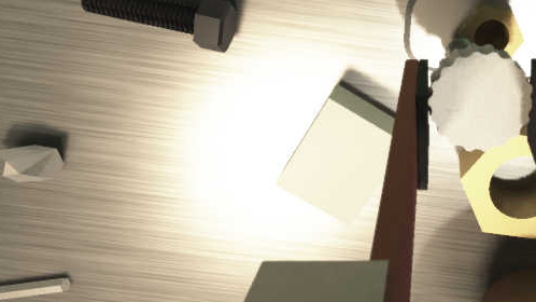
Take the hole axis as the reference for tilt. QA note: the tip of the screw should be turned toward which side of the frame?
Right

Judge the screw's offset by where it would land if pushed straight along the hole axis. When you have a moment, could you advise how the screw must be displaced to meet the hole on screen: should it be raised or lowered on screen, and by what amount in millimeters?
Raised, 4 mm

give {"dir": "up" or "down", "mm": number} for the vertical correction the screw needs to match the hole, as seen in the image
{"dir": "up", "mm": 4}

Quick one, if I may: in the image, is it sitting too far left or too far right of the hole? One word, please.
left

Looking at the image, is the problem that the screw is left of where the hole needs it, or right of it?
It's left of it.
